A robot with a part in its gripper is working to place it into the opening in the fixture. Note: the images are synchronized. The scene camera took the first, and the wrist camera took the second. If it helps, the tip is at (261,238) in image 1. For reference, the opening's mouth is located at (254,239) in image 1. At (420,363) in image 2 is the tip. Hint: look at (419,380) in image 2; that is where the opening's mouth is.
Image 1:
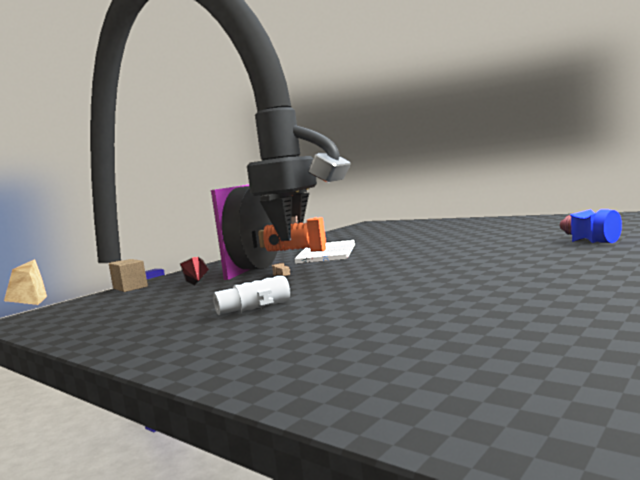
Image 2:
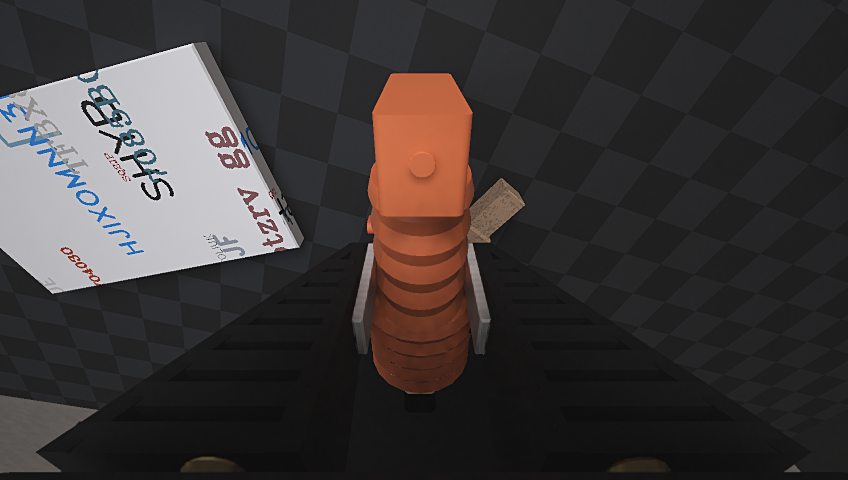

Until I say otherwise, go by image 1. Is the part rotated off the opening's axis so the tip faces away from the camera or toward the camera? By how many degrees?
0°
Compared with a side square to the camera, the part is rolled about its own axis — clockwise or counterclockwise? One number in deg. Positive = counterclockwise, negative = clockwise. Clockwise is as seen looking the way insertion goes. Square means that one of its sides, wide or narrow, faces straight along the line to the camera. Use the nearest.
8
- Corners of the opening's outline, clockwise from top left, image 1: (251,231), (255,230), (257,247), (253,248)
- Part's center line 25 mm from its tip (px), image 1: (278,237)
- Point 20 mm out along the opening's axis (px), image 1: (268,238)
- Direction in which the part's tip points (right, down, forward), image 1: [-0.92, 0.06, 0.38]
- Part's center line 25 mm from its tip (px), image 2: (420,310)
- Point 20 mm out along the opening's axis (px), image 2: (420,342)
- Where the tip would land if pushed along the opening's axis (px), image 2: (419,380)
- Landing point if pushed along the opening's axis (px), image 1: (254,239)
